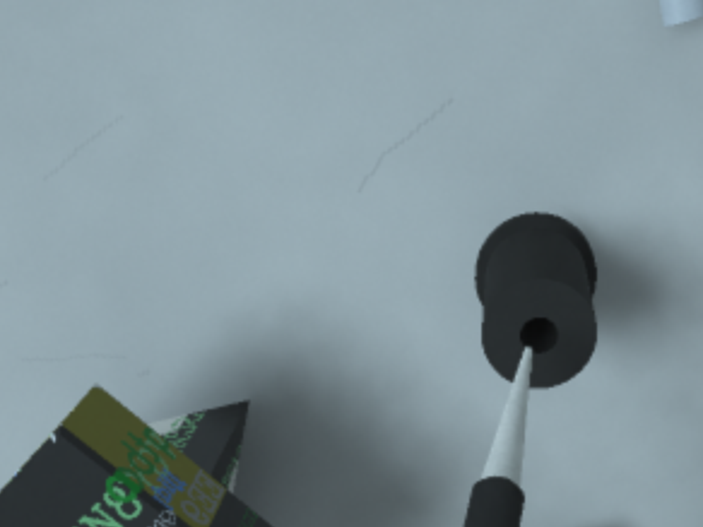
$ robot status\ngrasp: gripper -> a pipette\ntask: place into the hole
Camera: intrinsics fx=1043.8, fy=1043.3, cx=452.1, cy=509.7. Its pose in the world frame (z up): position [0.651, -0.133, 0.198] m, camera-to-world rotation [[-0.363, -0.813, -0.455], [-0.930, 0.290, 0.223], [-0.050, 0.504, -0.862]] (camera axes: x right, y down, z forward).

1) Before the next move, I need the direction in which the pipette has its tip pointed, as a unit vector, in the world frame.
[0.28, -0.26, -0.93]
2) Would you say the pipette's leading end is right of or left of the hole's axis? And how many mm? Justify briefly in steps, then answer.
Tip at [528, 350], hole at [539, 335]
Gap along the axis ≈ 8.9 mm
Pushed straight in, it lands at [527, 330]
Its miss has a component of 11.2 px left
Scale that way ≈ 6.06 px/mm
Offset = 11.2 / 6.06 = 1.8 mm
=> Left, 1.8 mm
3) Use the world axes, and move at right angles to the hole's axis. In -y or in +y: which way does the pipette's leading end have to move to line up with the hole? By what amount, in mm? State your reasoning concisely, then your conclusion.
Move right ≈ 1.9 mm, along [-0.28, -0.96, 0.00]
Move away from the camera ≈ 1.0 mm, along [-0.96, 0.28, 0.00]
y: 1.9 × -0.96 + 1.0 × 0.28 = -1.5 mm
=> -y, 1.5 mm
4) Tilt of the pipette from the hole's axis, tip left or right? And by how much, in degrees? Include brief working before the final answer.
Tip at [528, 350]
30 mm back along its center line: [498, 494]
If it were straight, that would be at [531, 434]
The difference has a component of 36.9 px left
At about 7.32 px/mm, that's 36.9 / 7.32 = 5.0 mm
Its tail end leans asin(5.0 / 30) = 10° that way, so its tip points right
=> Right, 10 deg
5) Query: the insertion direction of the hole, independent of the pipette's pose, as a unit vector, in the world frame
[0.00, 0.00, -1.00]
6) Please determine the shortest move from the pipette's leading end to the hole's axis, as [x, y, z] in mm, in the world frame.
[-1.5, -1.5, 0.0]
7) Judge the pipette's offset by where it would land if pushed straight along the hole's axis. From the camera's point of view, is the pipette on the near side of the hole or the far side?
The near side.
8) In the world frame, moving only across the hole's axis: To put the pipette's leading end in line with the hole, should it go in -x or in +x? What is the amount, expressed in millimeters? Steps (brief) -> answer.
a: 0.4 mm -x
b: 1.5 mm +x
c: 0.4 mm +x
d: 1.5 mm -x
Move right ≈ 1.9 mm, along [-0.28, -0.96, 0.00]
Move away from the camera ≈ 1.0 mm, along [-0.96, 0.28, 0.00]
x: 1.9 × -0.28 + 1.0 × -0.96 = -1.5 mm
=> d
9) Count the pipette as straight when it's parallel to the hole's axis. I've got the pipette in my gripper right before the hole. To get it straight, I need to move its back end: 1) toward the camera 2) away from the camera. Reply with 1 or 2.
1
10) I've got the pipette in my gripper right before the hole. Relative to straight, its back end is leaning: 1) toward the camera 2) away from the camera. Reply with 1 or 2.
2
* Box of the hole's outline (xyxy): [520, 317, 558, 353]
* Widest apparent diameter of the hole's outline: 38 px
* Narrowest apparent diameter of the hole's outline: 36 px
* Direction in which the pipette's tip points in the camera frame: [0.18, -0.77, 0.61]
